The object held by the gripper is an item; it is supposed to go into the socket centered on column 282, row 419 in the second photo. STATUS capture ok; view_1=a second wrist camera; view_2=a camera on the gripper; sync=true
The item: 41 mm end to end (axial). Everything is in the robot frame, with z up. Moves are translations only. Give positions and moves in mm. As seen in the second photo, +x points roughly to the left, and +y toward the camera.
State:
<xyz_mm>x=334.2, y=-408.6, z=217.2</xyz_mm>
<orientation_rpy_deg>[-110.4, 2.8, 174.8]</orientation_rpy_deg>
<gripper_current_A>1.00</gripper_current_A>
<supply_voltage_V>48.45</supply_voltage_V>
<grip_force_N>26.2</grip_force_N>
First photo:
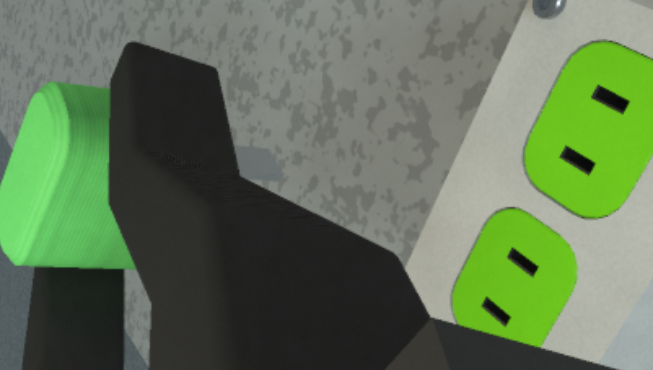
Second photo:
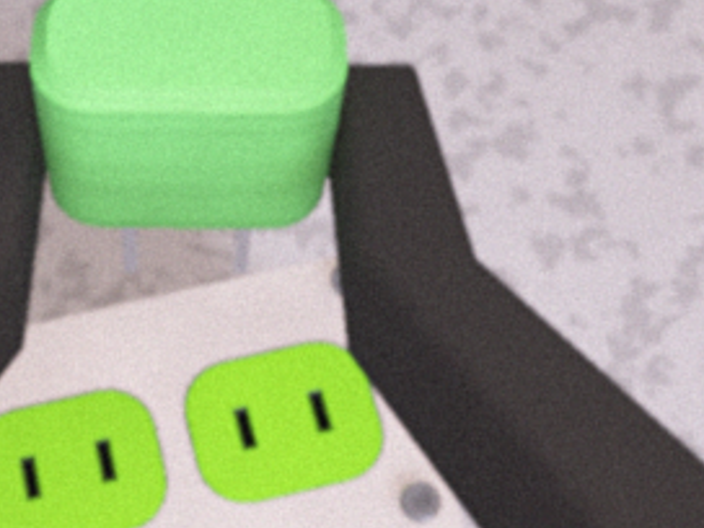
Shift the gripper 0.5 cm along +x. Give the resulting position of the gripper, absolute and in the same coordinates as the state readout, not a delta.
x=339.2, y=-408.6, z=217.2
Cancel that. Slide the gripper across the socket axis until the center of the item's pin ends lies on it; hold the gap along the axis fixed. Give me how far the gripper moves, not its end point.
x=-13.1, y=-2.5, z=0.0
